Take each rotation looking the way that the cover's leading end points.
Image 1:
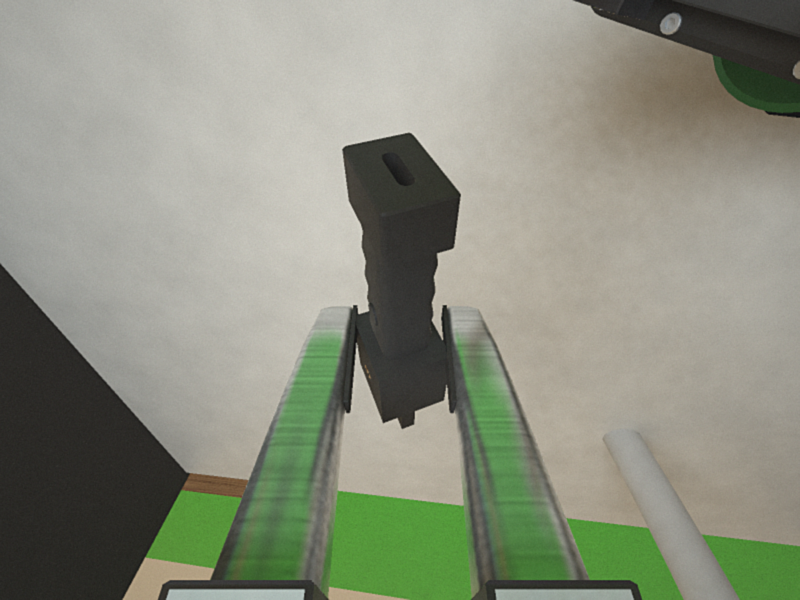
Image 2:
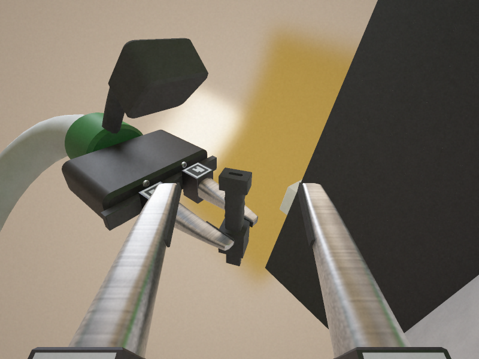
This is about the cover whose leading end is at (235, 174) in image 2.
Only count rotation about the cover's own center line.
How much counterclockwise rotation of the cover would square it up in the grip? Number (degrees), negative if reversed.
21
